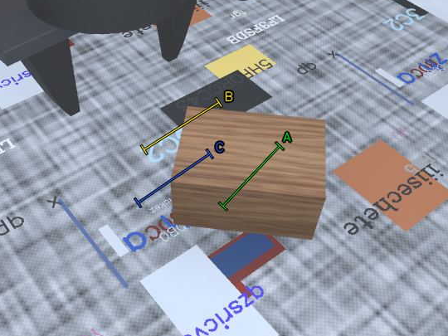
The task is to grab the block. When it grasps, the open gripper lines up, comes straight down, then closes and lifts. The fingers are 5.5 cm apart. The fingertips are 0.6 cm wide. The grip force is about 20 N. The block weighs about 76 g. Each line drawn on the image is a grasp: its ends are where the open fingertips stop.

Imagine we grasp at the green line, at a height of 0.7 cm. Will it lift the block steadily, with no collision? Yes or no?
No
